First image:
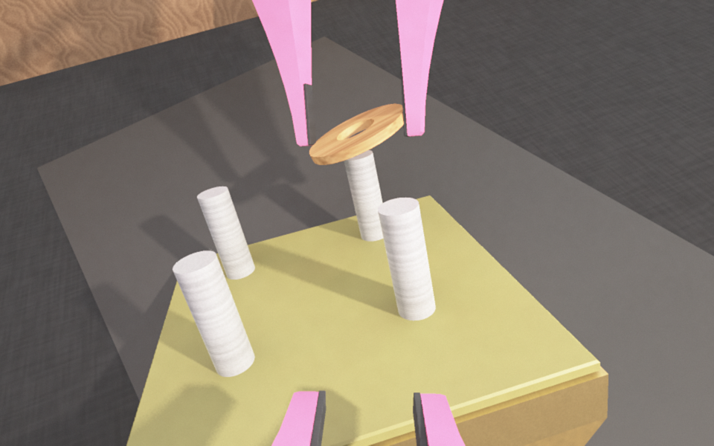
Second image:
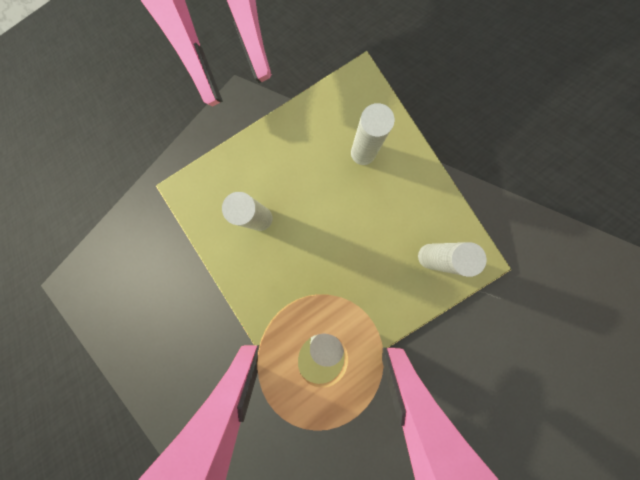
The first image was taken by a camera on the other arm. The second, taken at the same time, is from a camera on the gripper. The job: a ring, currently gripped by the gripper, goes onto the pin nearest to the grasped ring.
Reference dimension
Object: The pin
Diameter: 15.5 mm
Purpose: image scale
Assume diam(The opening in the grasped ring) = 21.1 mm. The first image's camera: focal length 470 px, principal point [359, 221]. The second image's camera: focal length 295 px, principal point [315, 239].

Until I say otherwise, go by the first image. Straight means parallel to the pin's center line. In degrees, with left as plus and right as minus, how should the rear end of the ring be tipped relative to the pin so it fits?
-14°
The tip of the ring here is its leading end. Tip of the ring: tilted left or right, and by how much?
Right by 14°
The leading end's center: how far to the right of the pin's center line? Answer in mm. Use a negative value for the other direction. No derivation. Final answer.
3
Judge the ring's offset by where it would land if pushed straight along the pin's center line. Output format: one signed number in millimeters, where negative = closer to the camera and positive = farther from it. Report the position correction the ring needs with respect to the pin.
1
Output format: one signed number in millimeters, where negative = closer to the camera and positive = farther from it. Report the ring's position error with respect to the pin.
-1
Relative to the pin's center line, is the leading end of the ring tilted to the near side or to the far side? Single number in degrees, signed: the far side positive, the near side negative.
1
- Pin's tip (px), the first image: [357, 154]
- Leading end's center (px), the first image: [359, 137]
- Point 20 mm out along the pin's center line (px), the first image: [349, 117]
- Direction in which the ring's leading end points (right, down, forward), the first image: [0.43, 0.80, 0.41]
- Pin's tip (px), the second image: [326, 349]
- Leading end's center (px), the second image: [320, 357]
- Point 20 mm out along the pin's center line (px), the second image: [327, 367]
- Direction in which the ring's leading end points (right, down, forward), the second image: [-0.19, 0.14, 0.97]
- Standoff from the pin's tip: 9 mm
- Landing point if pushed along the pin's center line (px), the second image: [321, 350]
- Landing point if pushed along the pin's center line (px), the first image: [362, 154]
